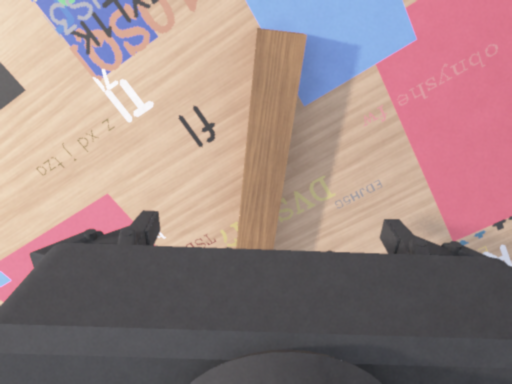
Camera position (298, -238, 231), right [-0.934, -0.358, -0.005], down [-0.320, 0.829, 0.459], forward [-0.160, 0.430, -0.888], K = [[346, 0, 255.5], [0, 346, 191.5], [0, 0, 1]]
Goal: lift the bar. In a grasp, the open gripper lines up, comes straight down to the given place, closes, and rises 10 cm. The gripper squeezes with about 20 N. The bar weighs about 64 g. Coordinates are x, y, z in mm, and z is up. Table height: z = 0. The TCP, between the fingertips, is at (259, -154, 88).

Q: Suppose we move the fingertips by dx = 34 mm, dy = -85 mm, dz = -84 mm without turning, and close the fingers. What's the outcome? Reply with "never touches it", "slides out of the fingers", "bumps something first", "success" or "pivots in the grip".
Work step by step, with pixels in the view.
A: Open fingertips: (174, 9) and (360, 17)
Their height above the table: 4 mm
Way in: clear.
Between the pads: nothing. They close 3 mm to the side of it.
Answer: never touches it

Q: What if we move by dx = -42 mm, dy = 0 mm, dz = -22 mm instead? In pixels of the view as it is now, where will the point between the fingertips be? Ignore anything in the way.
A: (339, 225)

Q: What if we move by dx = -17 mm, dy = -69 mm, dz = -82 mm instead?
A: (334, 74)

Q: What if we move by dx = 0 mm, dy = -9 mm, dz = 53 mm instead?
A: (286, 287)

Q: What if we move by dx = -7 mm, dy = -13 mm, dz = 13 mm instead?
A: (299, 222)
